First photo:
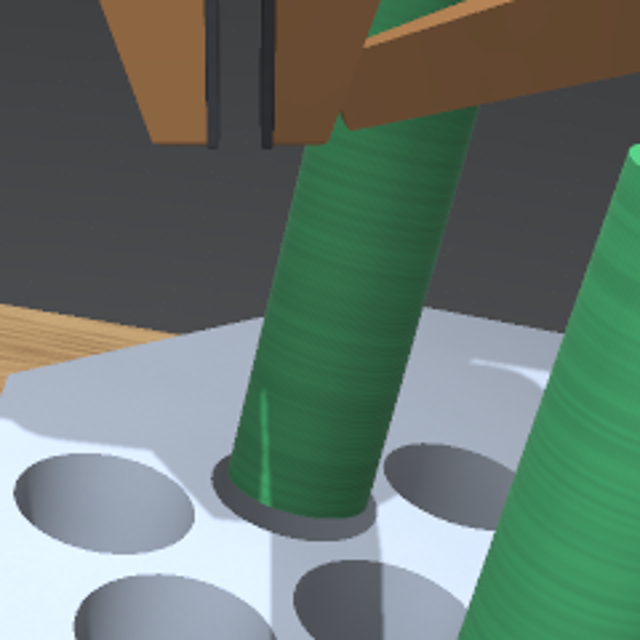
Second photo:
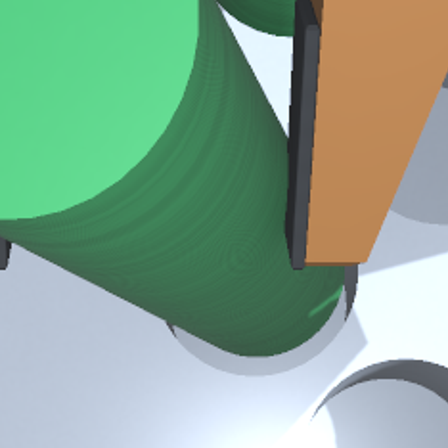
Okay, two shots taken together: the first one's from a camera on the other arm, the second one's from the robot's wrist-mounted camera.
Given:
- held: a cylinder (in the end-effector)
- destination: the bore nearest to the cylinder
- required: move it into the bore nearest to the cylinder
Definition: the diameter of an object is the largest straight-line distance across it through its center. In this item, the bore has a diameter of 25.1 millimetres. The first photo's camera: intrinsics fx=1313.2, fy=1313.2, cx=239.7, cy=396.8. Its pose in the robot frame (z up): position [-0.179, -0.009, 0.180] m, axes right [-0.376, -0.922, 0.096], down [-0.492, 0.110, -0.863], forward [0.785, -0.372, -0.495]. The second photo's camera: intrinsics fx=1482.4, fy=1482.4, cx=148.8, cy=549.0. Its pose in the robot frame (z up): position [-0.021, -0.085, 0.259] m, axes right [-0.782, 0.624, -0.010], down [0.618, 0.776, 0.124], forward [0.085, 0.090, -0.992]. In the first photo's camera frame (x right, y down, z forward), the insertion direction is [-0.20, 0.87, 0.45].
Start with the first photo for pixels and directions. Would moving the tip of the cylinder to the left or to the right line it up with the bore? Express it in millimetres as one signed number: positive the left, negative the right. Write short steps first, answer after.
Tip at [297, 485], bore at [294, 492]
Gap along the axis ≈ 1.5 mm
Pushed straight in, it lands at [295, 493]
Its miss has a component of 1.2 px to the right
Scale that way ≈ 6.81 px/mm
Offset = 1.2 / 6.81 = 0.2 mm
=> 0.2
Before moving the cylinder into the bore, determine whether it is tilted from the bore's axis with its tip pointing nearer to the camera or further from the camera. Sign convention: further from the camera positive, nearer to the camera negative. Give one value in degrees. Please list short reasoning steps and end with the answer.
If it were straight, the cylinder would be seen about 60° from end-on
It's seen about 68° from end-on
Its rear end leans 68 - 60 = 8° further from the camera, so its tip points nearer to the camera
=> -8
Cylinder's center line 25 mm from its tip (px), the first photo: [339, 325]
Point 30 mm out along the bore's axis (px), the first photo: [343, 309]
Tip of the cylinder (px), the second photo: [258, 270]
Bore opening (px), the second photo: [255, 274]
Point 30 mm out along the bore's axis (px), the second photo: [252, 230]
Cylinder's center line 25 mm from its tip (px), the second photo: [226, 238]
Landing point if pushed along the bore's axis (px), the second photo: [258, 272]
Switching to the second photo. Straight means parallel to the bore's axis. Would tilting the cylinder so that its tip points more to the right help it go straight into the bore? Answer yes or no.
no
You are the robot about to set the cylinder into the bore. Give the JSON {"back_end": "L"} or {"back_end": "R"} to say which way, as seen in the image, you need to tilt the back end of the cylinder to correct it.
{"back_end": "R"}
